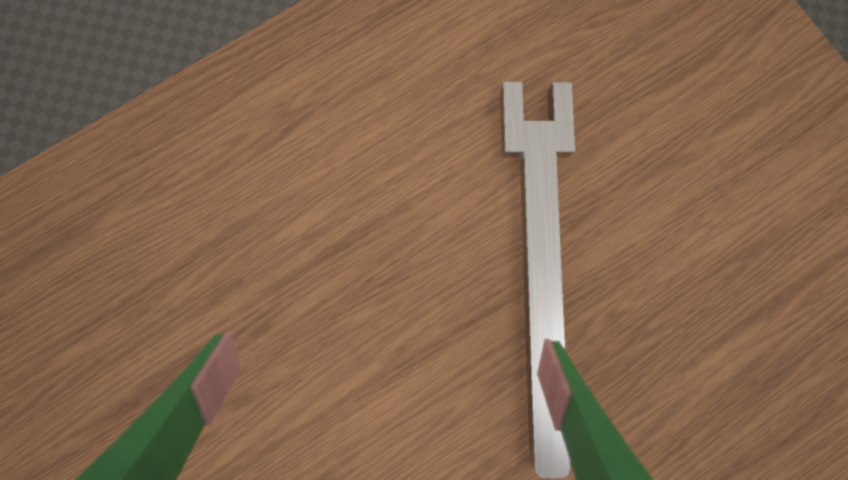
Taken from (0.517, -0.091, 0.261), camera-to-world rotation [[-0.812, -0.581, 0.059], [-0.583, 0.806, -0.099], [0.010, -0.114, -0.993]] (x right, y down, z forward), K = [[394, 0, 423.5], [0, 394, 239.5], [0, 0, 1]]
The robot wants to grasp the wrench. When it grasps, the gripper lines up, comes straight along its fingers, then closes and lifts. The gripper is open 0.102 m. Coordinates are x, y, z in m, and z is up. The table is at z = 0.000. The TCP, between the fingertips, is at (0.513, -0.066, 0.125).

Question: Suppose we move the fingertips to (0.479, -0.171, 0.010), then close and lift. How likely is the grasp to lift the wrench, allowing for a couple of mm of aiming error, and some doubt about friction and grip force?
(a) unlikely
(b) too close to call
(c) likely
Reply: c
